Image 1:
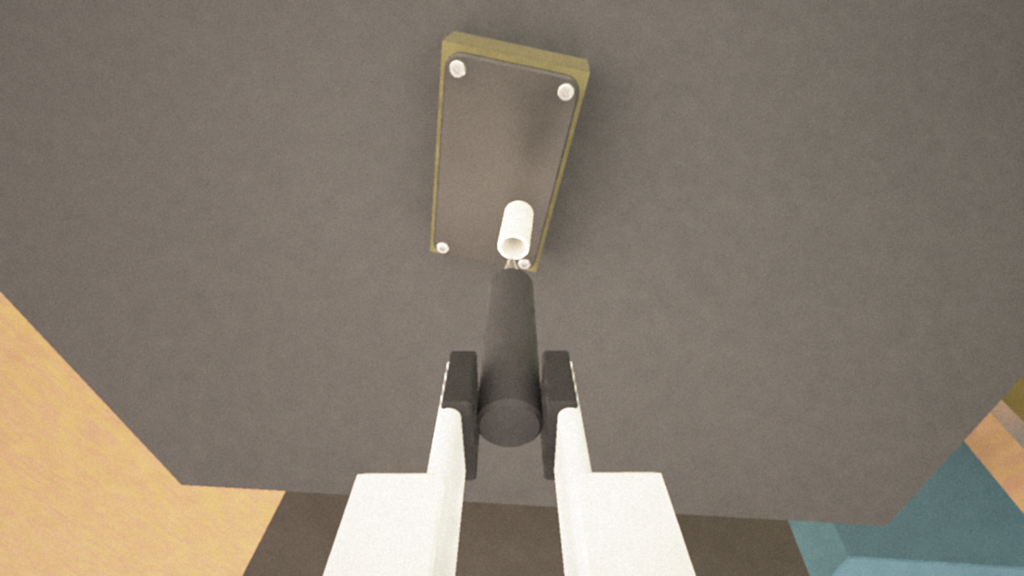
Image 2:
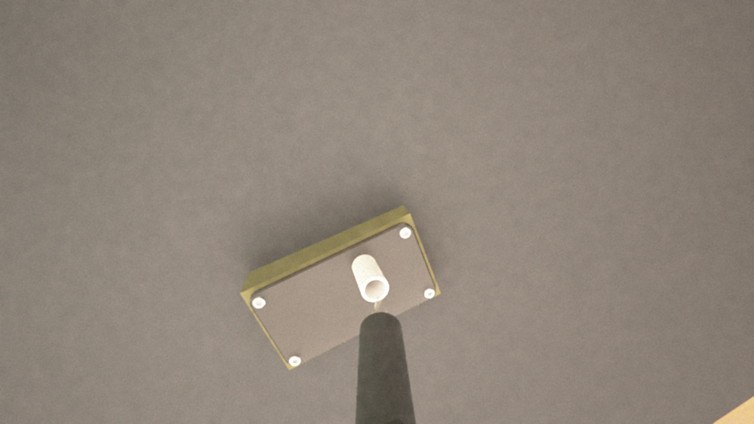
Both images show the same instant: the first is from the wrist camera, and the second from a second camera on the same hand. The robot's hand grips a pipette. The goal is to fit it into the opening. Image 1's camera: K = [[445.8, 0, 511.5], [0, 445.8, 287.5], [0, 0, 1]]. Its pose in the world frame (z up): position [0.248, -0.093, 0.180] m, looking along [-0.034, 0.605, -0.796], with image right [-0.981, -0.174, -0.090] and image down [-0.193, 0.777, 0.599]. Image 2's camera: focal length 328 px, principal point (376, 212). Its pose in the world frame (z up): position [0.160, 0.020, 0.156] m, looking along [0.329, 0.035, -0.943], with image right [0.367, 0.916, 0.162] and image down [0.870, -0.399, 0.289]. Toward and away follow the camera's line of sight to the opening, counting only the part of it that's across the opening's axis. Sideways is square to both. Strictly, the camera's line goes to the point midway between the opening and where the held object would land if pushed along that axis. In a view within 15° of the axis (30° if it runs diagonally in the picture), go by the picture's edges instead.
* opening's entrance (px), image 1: (513, 247)
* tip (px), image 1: (511, 259)
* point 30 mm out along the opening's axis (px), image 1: (505, 293)
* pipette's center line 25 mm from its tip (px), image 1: (511, 289)
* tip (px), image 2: (379, 298)
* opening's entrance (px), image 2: (375, 289)
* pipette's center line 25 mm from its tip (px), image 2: (380, 332)
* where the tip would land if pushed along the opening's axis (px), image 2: (375, 289)
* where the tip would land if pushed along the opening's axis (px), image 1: (513, 247)
